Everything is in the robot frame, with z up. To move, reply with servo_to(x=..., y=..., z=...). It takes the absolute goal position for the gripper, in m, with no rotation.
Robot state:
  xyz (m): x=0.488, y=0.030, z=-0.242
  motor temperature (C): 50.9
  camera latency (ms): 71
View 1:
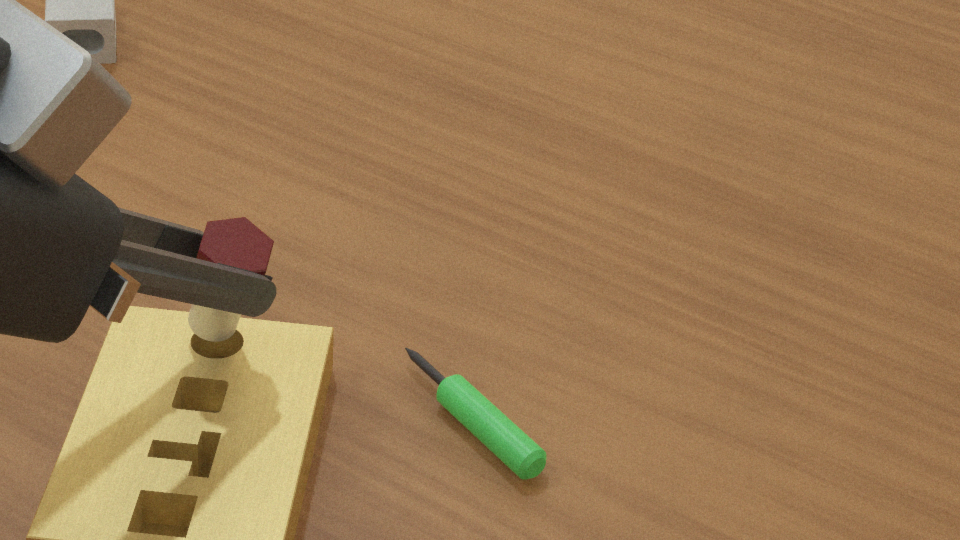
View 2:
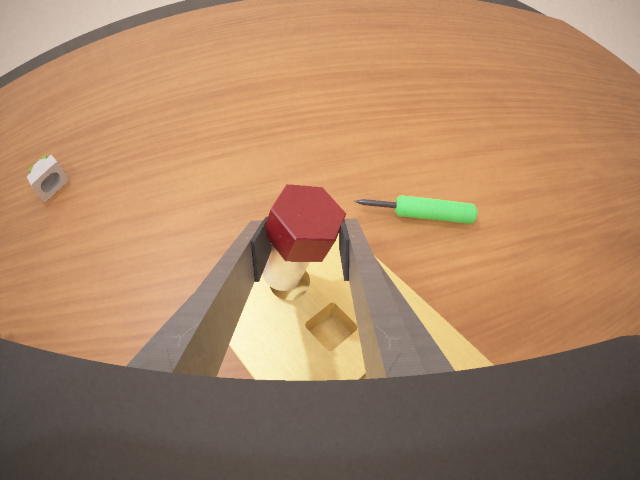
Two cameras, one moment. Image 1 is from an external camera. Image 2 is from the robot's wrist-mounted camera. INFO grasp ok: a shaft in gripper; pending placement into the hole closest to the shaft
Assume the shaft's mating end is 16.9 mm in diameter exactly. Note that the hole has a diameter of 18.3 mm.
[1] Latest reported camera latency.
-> 71 ms

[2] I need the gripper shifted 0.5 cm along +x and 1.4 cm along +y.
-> servo_to(x=0.493, y=0.044, z=-0.242)
